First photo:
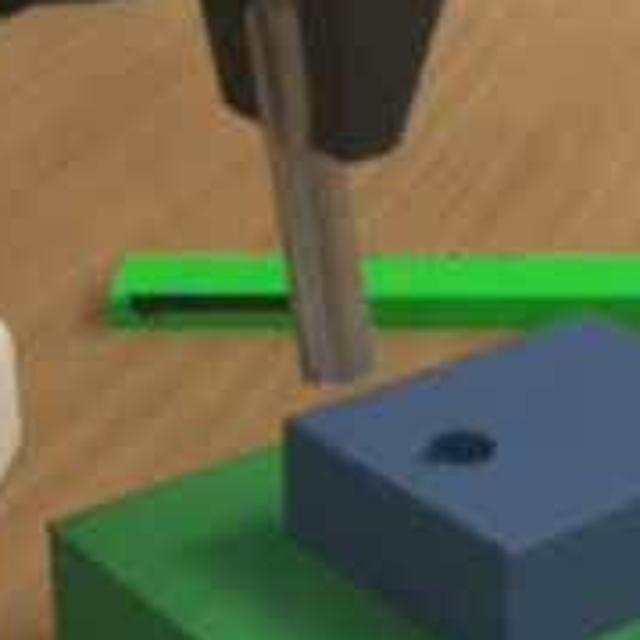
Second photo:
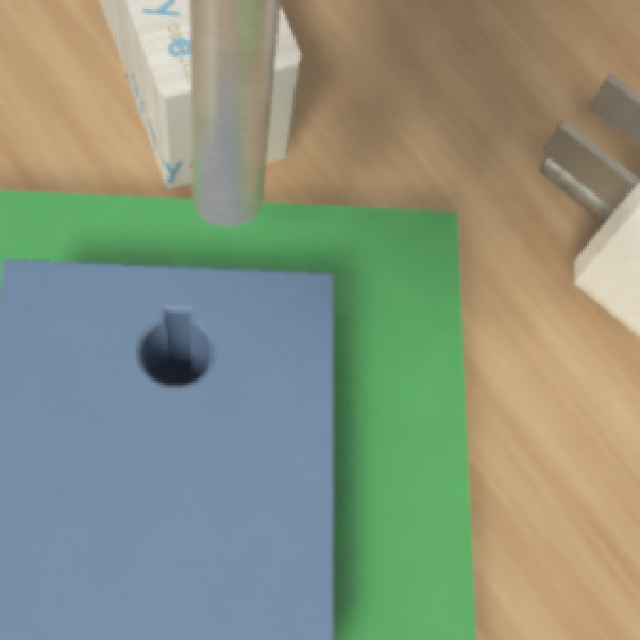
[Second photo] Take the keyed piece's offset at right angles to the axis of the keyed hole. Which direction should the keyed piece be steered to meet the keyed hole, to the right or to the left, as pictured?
It should be steered to the left.

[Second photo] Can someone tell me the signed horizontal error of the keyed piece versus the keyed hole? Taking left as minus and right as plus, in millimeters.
+6.3 mm

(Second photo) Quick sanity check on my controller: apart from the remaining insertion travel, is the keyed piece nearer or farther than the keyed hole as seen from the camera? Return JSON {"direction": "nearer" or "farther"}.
{"direction": "farther"}

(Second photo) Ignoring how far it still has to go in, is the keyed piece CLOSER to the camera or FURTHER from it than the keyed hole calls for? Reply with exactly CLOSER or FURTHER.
FURTHER

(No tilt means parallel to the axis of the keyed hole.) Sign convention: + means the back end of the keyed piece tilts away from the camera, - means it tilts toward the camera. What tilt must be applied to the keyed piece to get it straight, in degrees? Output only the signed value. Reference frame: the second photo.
-8
